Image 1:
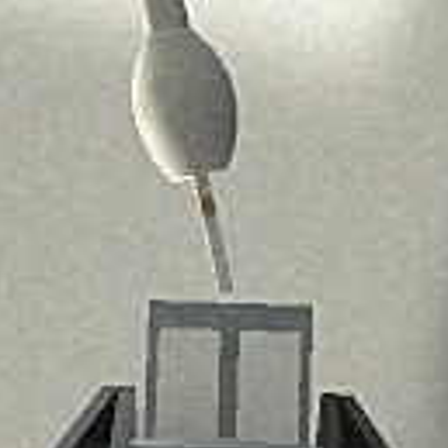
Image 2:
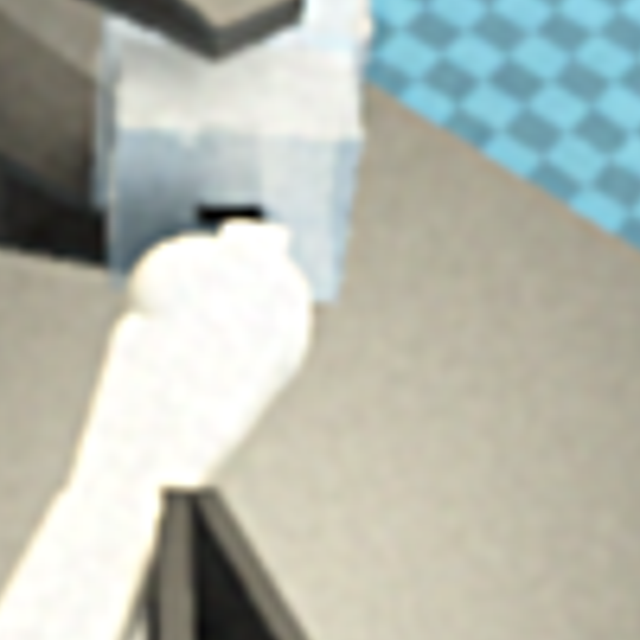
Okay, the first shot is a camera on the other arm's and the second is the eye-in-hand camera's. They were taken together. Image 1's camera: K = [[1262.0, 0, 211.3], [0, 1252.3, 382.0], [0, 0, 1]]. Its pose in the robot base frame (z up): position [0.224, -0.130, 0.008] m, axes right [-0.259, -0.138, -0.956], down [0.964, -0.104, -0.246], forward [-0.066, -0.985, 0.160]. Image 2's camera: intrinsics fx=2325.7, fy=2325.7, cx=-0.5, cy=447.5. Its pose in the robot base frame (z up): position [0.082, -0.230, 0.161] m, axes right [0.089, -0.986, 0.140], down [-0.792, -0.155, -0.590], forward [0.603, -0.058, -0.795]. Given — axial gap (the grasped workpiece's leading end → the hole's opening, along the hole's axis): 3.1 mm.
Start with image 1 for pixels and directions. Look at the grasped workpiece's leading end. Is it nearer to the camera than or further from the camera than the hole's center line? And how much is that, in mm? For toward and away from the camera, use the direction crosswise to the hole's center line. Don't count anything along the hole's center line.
Further, 2.0 mm
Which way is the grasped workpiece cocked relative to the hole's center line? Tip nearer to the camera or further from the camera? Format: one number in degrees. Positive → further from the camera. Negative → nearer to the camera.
12
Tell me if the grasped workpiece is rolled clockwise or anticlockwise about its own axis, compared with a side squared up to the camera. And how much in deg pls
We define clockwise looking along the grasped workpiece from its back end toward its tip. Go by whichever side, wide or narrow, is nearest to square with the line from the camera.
Unclear from this view: somewhere between 28 degrees clockwise and 10 degrees anticlockwise. I'd look again from closer, or from another side.
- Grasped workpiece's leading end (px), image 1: (226, 291)
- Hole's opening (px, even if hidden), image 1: (230, 317)
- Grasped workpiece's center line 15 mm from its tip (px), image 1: (194, 150)
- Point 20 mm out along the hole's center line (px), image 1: (237, 128)
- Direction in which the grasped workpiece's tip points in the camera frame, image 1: [0.22, 0.97, 0.11]
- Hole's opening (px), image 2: (230, 216)
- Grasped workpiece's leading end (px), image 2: (257, 234)
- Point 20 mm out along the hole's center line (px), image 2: (236, 371)
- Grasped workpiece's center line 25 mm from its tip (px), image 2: (200, 350)
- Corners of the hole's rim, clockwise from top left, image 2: (199, 204), (263, 208), (261, 228), (197, 225)
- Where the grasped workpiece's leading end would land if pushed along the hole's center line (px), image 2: (256, 212)
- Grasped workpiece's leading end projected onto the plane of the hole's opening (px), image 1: (225, 320)
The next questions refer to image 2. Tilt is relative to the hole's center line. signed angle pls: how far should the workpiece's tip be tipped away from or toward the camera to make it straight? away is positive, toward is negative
-16°
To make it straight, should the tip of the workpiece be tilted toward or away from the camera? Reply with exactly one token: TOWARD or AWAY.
TOWARD
